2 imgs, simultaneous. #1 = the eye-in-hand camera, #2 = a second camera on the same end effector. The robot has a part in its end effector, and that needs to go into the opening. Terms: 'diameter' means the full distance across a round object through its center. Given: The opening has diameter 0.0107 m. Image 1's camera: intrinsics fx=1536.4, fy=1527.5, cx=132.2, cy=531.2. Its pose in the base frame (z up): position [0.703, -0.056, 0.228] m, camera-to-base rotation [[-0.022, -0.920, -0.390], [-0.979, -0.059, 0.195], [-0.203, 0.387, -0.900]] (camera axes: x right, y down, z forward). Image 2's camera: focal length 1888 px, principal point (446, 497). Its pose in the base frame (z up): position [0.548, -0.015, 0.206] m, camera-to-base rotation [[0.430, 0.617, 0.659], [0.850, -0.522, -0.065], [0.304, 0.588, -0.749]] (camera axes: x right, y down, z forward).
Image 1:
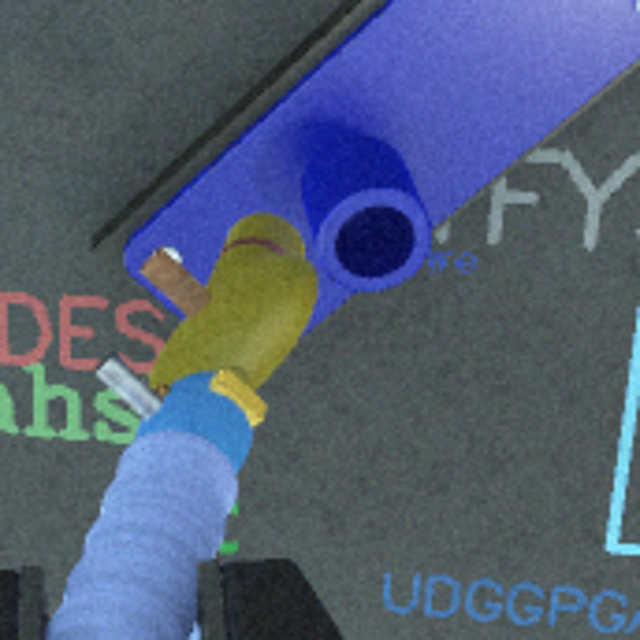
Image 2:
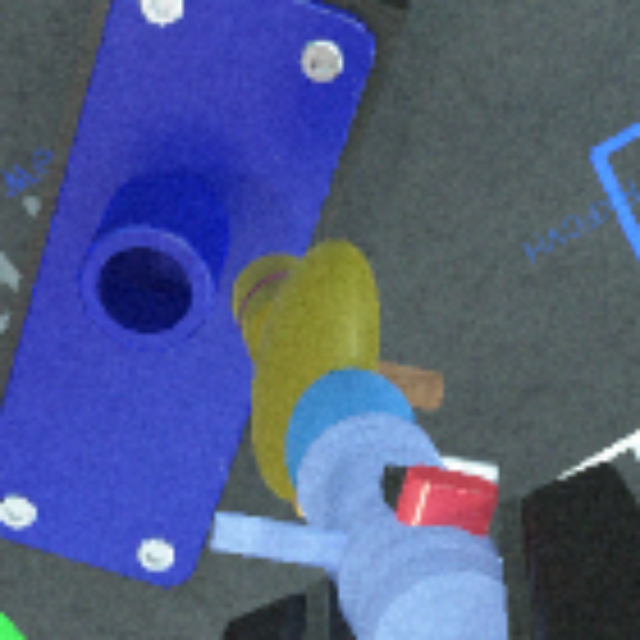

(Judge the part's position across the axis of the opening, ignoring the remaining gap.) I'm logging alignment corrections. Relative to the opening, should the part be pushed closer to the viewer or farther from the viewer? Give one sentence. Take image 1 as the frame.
It should be pushed farther from the viewer.
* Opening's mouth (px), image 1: (375, 242)
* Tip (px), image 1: (265, 247)
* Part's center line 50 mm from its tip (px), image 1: (180, 472)
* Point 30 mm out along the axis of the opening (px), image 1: (418, 361)
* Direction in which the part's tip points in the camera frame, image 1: [0.24, -0.60, 0.76]
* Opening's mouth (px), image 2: (144, 290)
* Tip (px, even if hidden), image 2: (277, 297)
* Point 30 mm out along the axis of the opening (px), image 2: (95, 419)
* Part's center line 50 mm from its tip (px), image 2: (366, 475)
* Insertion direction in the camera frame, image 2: [0.02, -0.52, 0.86]
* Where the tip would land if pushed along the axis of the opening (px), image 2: (284, 266)
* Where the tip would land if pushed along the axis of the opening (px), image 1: (258, 218)
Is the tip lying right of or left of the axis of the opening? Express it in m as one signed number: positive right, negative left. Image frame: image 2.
0.0139
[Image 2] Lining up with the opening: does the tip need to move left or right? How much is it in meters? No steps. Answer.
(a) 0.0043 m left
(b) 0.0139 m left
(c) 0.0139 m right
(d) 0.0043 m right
b
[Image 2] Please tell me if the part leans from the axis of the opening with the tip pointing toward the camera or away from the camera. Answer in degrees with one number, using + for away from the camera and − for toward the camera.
12
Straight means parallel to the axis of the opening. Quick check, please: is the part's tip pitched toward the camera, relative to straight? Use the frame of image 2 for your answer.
No
